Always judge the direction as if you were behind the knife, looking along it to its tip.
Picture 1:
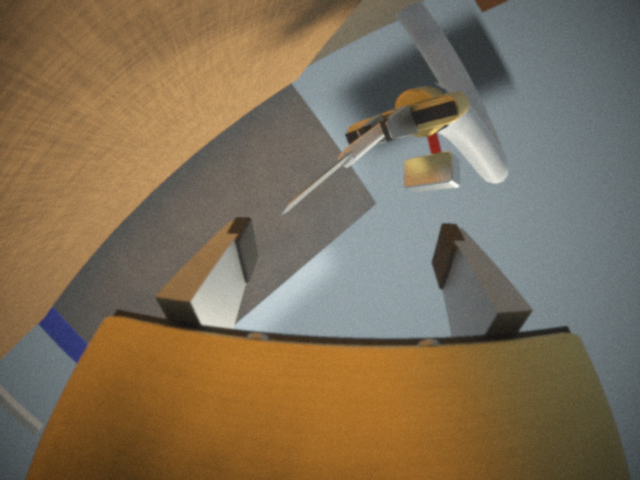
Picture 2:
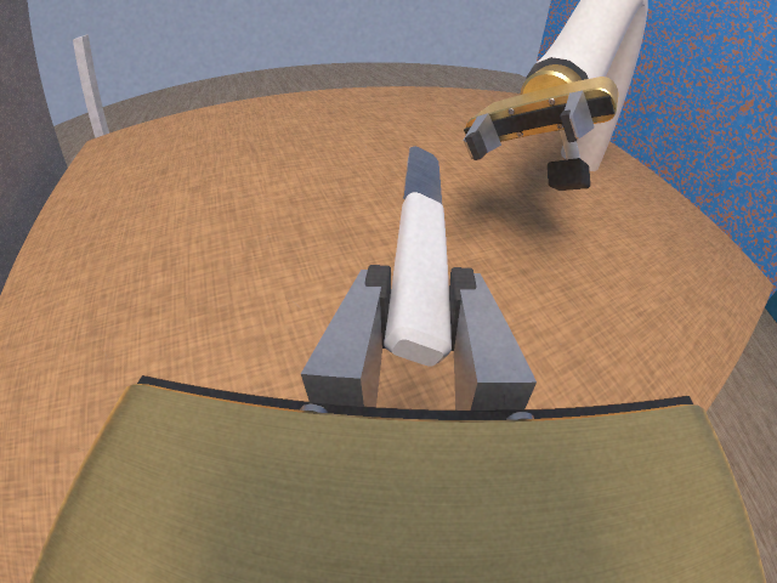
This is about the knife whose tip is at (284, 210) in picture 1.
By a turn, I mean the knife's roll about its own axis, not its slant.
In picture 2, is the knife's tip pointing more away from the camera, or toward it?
away
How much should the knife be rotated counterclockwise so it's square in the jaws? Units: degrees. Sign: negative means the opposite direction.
26
